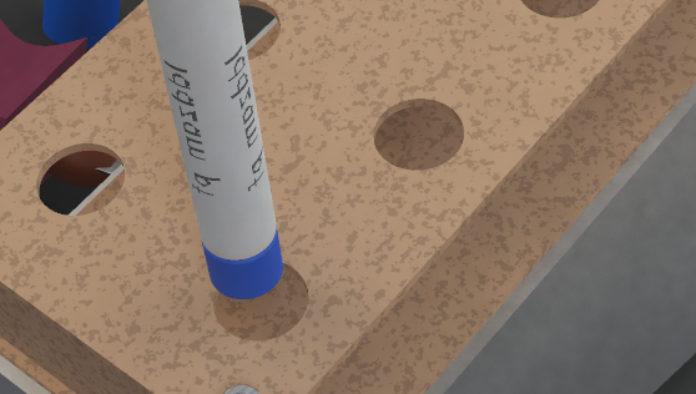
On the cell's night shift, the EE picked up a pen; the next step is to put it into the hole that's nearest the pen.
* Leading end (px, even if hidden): [246, 272]
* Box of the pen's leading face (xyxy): [217, 248, 276, 297]
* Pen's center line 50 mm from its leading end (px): [198, 27]
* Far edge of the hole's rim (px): [251, 261]
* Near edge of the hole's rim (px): [270, 339]
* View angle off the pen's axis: 36°
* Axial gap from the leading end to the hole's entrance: 5.0 mm
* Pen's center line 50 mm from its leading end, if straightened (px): [190, 39]
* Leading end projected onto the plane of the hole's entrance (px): [251, 292]

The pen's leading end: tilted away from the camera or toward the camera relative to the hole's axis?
Toward

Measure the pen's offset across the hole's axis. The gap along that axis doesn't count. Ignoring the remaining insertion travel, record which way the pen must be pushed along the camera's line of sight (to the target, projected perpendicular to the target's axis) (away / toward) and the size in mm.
Toward, 1.6 mm

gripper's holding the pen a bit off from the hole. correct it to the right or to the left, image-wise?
to the right

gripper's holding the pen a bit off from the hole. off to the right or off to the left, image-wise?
to the left

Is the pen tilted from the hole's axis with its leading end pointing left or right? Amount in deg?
Left, 1°

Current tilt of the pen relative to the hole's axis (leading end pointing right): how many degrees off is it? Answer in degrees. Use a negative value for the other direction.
-1
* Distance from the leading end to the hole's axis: 1.9 mm
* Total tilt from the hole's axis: 2°
